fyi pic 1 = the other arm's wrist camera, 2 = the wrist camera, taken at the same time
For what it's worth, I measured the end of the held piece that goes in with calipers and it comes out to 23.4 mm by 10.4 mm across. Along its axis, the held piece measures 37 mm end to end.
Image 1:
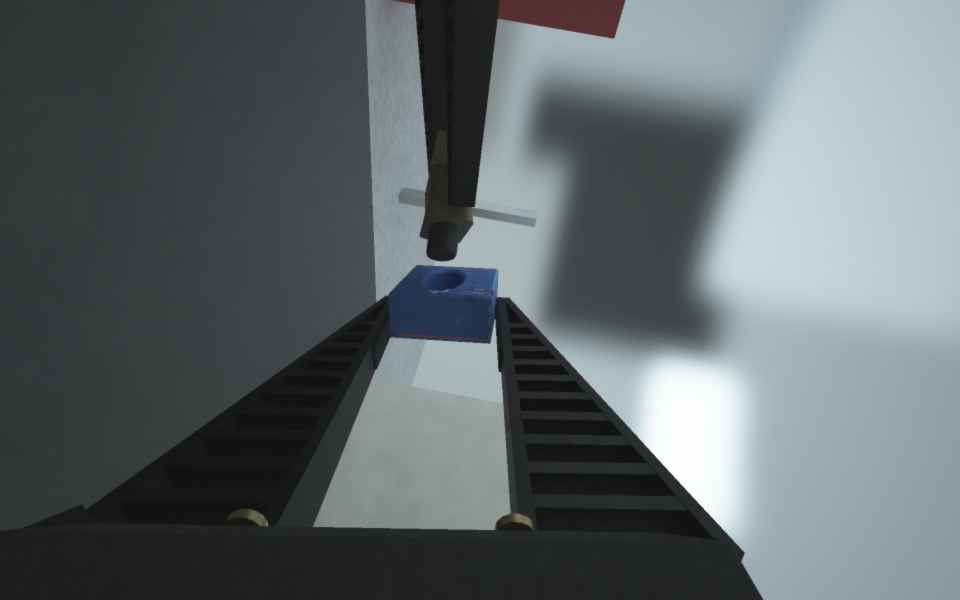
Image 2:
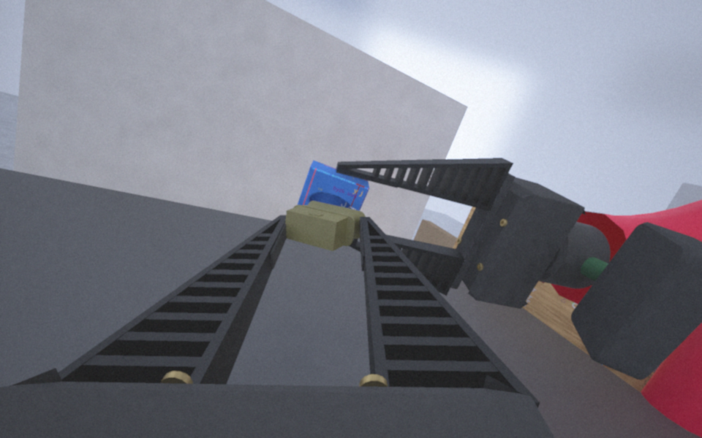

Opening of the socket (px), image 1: (444, 278)
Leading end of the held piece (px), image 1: (441, 255)
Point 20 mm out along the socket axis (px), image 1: (444, 224)
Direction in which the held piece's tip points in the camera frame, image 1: [-0.11, 0.99, -0.10]
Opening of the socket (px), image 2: (330, 206)
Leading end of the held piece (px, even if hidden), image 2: (341, 216)
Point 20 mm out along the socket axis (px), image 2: (327, 219)
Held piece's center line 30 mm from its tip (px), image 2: (316, 227)
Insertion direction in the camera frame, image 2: [0.00, -0.40, 0.92]
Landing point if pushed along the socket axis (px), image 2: (341, 209)
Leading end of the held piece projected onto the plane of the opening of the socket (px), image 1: (441, 284)
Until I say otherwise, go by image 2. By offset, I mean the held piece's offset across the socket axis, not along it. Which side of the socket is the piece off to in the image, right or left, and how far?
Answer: Right, 7 mm
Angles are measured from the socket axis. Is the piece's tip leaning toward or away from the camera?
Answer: It's leaning away from the camera.
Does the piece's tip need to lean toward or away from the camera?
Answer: It needs to lean toward the camera.
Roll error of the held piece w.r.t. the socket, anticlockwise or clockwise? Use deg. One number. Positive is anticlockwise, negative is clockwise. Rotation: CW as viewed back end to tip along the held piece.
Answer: 15
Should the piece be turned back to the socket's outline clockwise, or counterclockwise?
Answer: clockwise
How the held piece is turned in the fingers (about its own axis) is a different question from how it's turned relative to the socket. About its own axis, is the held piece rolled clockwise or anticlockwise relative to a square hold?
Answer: Clockwise
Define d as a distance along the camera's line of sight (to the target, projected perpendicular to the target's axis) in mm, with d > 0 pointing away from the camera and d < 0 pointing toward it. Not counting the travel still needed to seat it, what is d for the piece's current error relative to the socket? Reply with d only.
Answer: 2
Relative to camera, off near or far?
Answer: Far
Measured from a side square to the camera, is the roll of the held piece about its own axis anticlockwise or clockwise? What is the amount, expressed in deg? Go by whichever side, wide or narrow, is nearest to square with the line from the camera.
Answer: Clockwise, 34°
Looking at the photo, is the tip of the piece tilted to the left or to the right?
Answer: To the right.
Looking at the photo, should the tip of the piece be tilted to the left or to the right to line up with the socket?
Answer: To the left.
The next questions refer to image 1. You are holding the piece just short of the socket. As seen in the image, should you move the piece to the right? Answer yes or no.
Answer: Yes
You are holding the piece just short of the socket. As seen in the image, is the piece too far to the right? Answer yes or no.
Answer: No
